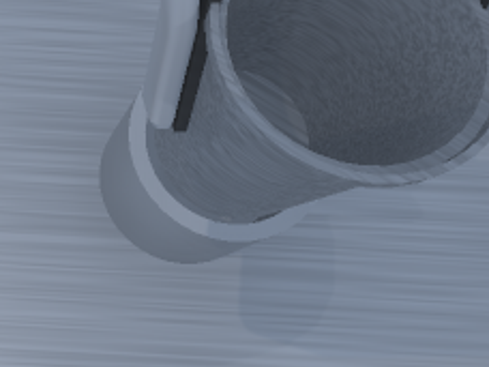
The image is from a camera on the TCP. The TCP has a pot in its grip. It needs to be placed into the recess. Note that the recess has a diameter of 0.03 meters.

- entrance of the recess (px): (229, 140)
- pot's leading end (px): (233, 140)
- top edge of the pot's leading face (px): (226, 66)
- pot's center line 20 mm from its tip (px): (278, 103)
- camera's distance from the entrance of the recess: 14.4 cm
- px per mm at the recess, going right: 5.6
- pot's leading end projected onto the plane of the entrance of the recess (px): (227, 145)
